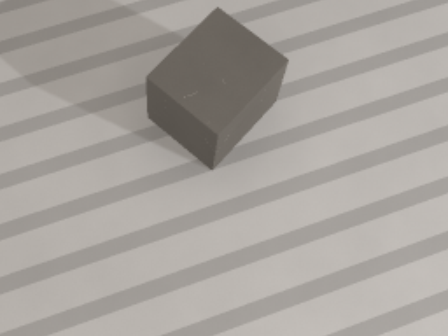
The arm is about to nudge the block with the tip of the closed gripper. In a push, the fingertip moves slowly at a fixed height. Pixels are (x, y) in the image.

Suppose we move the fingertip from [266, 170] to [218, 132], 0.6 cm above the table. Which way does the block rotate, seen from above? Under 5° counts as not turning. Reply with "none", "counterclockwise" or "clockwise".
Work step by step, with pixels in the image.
In the image, it goes mostly left.
The center of mass is at [214, 89]. Projected to the push's height, it's at [212, 104].
The push's line passes below the center of mass.
Pushing left, below the center of mass, turns it clockwise.
Answer: clockwise
